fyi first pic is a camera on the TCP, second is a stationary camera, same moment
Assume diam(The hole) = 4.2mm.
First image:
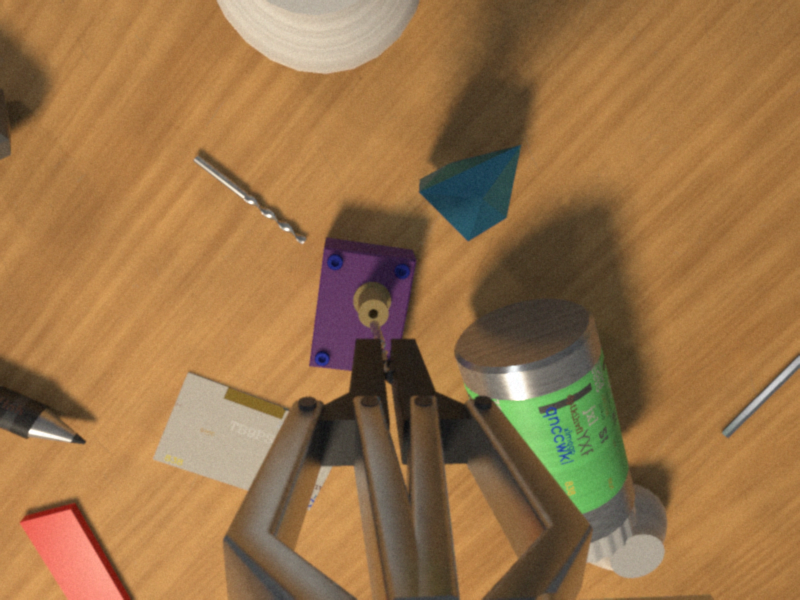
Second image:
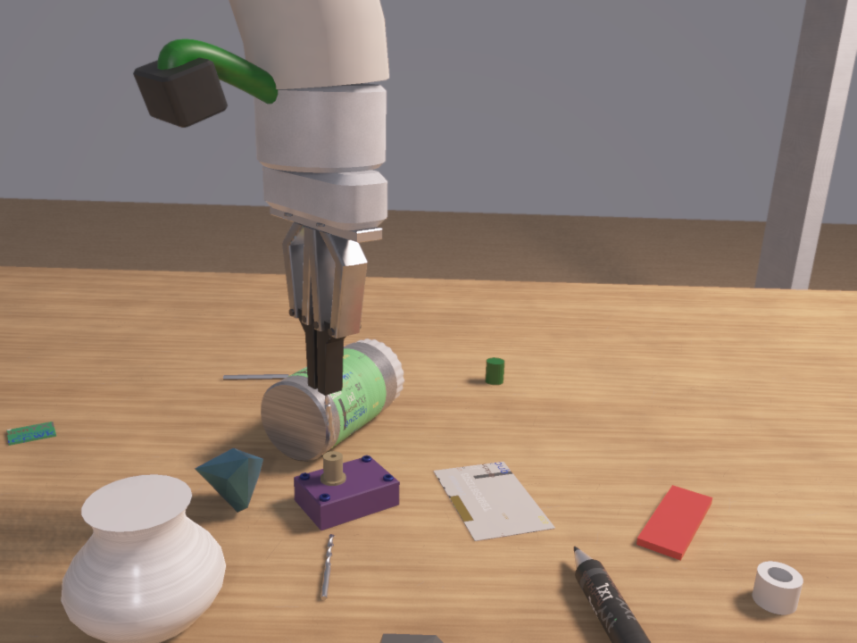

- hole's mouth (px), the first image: (373, 313)
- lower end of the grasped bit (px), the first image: (374, 324)
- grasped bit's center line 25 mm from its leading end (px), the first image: (380, 344)
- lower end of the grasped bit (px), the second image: (332, 440)
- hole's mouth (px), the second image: (332, 455)
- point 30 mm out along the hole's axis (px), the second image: (332, 413)
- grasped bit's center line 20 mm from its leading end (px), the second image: (328, 412)
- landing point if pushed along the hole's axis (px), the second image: (333, 455)
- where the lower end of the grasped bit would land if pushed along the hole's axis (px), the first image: (373, 314)
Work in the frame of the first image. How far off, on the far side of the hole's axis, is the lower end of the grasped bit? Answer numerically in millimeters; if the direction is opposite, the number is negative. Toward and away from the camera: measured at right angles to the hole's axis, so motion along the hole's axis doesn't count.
0.1
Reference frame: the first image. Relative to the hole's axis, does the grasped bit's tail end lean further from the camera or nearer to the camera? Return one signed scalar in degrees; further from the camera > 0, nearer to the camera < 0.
-6
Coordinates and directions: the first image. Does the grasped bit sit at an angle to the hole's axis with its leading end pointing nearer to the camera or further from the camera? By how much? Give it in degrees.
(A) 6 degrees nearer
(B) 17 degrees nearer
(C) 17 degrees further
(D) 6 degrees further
D
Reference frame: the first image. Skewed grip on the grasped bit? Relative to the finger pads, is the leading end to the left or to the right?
left
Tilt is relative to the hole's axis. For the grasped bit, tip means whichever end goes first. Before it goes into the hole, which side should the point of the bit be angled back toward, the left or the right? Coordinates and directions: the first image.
It should be angled back toward the right.
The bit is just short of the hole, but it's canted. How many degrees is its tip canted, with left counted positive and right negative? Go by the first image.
+3°
